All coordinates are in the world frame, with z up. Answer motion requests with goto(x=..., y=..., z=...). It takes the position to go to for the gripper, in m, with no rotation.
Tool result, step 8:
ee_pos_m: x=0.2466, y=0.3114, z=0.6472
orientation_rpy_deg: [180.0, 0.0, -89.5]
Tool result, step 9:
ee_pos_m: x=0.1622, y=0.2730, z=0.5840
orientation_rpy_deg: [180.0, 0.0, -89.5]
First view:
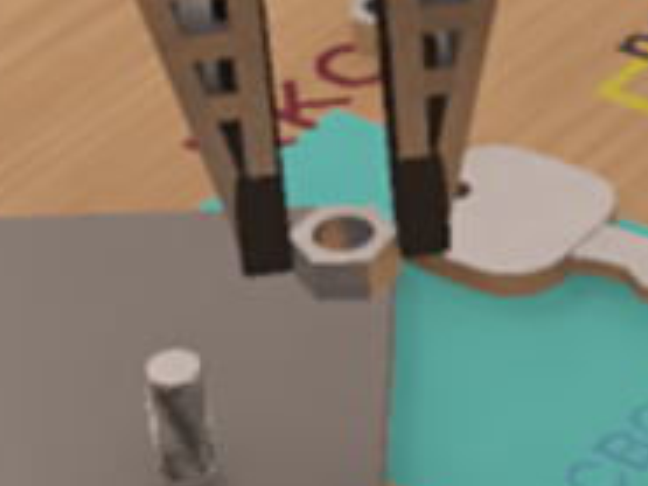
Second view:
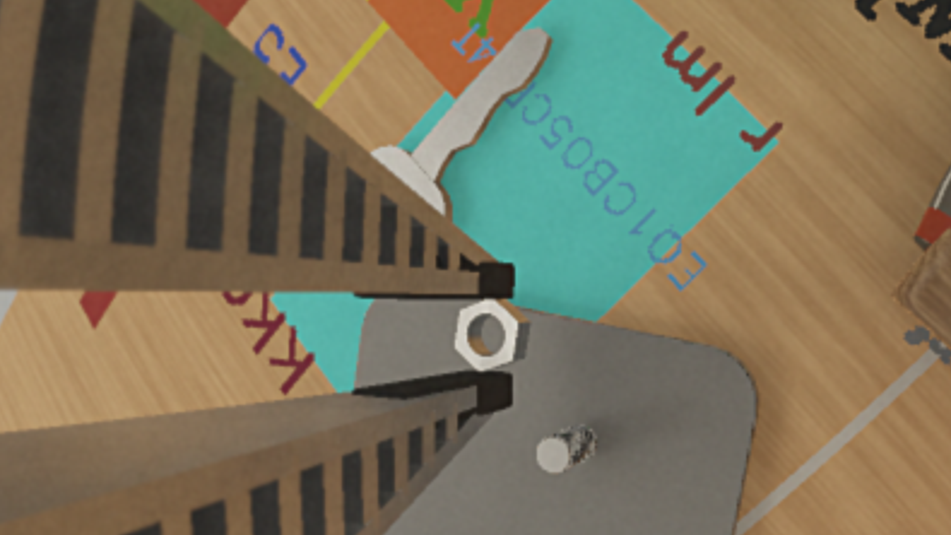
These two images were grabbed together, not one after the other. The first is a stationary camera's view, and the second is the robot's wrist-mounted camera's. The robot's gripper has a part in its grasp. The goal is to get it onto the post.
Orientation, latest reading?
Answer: [180.0, 0.0, -89.5]

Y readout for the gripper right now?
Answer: 0.2730 m

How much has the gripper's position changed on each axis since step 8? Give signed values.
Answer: x=-0.0844, y=-0.0384, z=-0.0632

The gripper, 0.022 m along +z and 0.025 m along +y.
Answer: goto(x=0.1622, y=0.2980, z=0.6060)
